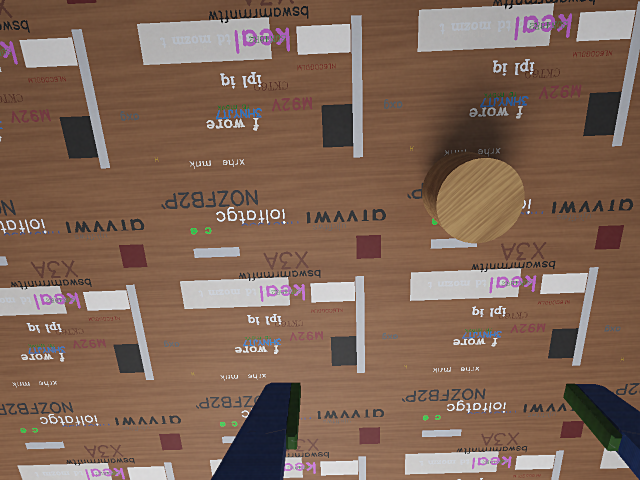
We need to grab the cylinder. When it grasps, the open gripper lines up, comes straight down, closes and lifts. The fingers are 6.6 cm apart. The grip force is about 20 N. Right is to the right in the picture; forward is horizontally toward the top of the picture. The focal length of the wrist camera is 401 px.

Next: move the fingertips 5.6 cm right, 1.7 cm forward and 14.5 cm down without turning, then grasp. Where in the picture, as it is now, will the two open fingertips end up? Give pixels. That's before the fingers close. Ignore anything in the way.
(408, 198) and (522, 199)

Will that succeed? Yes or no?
Yes

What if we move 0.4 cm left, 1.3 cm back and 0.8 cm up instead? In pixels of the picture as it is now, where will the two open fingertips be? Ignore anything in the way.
(281, 454) and (552, 456)

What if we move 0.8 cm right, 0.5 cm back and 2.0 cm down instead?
(329, 358) and (547, 359)

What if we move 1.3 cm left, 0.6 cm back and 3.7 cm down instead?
(269, 330) and (461, 331)

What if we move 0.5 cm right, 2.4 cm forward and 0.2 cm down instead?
(319, 299) and (597, 300)

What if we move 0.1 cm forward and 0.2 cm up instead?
(300, 388) and (568, 389)

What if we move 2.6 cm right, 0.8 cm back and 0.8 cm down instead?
(395, 391) and (634, 392)

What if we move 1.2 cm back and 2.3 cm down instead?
(305, 371) and (514, 372)

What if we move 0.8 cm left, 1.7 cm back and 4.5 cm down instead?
(285, 345) and (463, 346)
